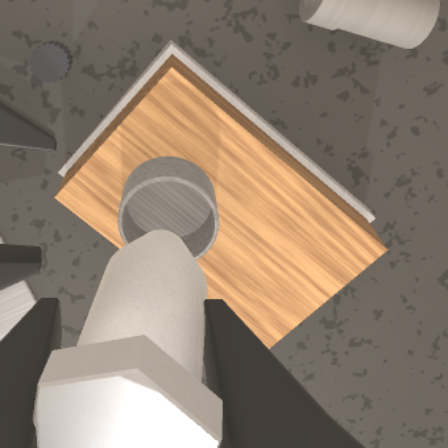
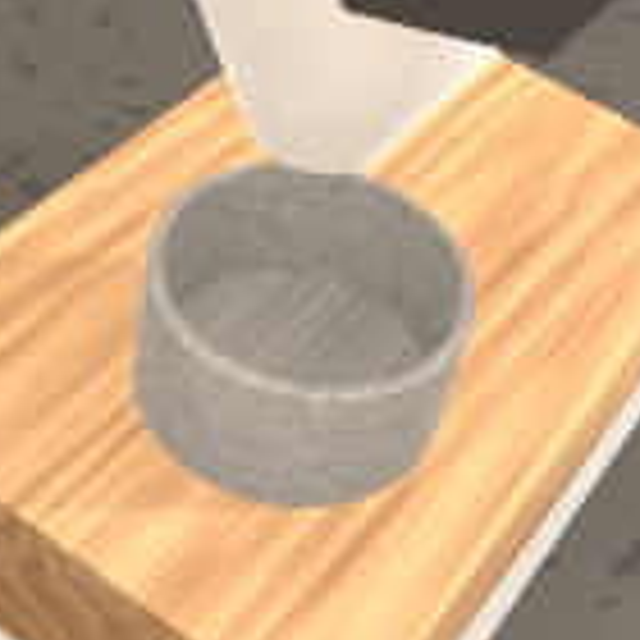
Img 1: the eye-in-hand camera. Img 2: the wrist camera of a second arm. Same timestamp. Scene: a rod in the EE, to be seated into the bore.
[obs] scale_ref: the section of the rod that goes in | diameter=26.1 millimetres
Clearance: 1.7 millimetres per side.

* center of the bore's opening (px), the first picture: (167, 223)
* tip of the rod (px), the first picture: (162, 250)
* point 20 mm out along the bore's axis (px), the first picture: (166, 260)
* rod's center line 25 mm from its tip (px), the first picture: (149, 310)
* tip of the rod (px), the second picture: (318, 118)
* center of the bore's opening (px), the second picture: (314, 268)
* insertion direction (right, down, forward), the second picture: [-0.18, 0.75, 0.63]
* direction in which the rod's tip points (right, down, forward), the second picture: [-0.19, 0.68, 0.71]
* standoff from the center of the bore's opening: 19.6 mm
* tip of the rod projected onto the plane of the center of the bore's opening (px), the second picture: (286, 276)
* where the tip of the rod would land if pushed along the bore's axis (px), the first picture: (164, 215)

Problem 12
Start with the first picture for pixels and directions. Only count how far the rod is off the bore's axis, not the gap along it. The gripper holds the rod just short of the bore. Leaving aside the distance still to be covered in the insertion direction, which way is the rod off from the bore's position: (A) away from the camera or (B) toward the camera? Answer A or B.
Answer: B

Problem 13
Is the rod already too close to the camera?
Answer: Yes

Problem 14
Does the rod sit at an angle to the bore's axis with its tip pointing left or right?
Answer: right

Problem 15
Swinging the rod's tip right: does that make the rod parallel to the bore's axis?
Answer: no

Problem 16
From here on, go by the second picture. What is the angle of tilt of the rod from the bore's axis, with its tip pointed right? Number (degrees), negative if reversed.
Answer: -1

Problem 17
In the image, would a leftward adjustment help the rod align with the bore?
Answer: No
